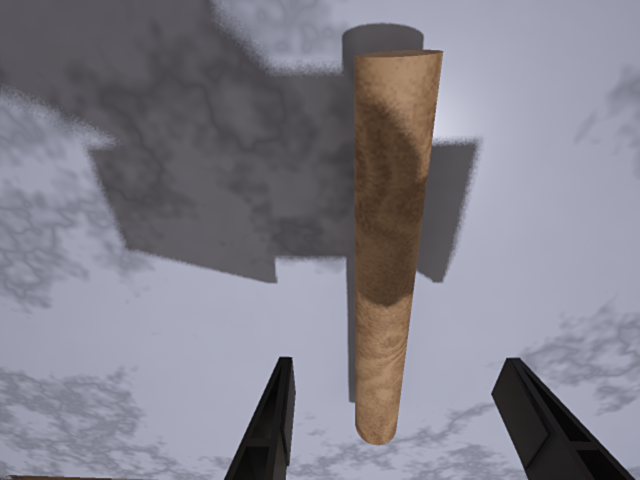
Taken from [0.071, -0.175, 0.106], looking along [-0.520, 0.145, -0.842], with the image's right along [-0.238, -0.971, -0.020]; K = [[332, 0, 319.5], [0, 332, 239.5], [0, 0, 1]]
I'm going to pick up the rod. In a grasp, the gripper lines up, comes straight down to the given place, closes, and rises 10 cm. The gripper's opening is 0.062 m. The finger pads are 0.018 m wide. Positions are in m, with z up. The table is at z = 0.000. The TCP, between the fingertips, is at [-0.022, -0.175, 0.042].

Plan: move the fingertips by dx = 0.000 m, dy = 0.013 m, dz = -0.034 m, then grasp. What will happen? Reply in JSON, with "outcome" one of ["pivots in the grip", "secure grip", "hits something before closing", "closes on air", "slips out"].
{"outcome": "secure grip"}
